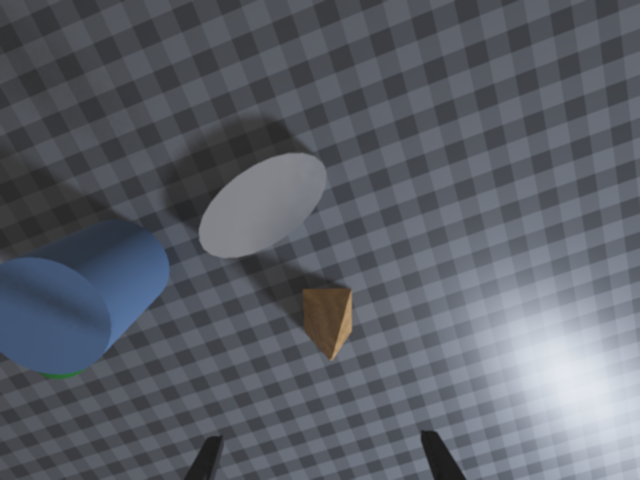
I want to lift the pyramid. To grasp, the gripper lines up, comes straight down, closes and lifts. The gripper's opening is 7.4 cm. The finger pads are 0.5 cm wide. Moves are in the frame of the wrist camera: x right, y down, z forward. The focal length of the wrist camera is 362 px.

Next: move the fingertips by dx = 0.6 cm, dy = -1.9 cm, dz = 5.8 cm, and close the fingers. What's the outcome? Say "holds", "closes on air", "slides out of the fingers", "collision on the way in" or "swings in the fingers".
holds
